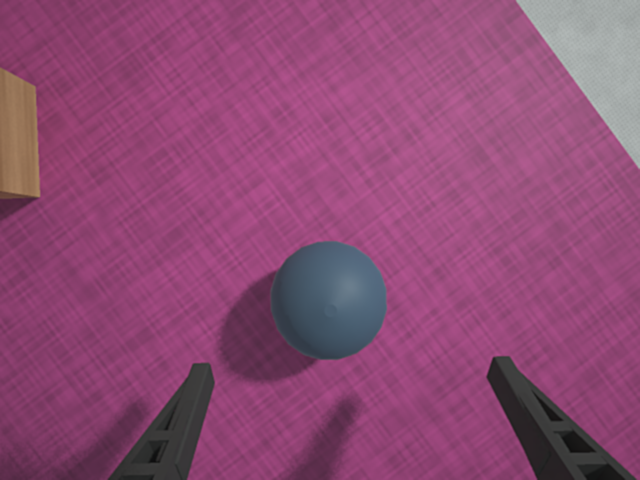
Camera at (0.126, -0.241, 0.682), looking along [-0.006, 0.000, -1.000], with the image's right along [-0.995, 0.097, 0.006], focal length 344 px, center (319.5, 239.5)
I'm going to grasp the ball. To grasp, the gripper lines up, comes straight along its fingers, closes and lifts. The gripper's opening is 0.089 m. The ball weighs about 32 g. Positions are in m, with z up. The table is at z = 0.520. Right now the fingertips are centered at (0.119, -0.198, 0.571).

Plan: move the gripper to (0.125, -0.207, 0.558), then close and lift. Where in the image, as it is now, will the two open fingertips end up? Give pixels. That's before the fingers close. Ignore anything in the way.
(205, 335) and (451, 330)

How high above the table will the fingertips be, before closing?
0.038 m

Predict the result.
It slips out of the fingers as they lift.
